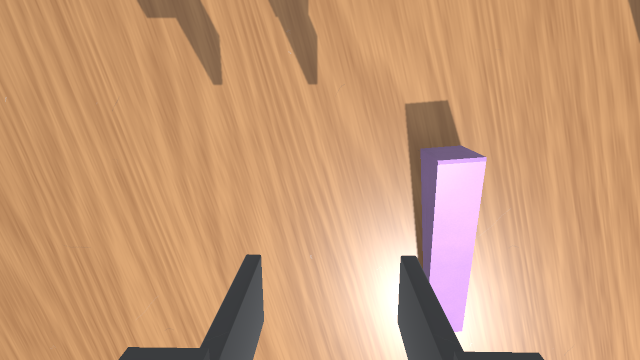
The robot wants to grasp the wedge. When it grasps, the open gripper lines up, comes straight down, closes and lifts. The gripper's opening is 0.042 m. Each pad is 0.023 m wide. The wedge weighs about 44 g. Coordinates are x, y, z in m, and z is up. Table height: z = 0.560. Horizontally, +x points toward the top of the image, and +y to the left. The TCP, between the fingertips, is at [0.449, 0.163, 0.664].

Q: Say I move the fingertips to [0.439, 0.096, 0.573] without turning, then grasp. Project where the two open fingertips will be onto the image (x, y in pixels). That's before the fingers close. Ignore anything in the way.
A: [415, 221] and [493, 221]

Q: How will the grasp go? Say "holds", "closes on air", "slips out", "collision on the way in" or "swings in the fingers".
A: holds

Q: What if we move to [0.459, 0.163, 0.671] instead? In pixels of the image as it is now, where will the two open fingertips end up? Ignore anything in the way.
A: [257, 270] and [404, 271]

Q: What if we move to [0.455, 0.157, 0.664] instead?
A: [282, 273] and [420, 274]

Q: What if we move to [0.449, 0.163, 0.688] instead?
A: [246, 337] and [415, 340]

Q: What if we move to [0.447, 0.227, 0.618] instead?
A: [136, 236] and [232, 237]
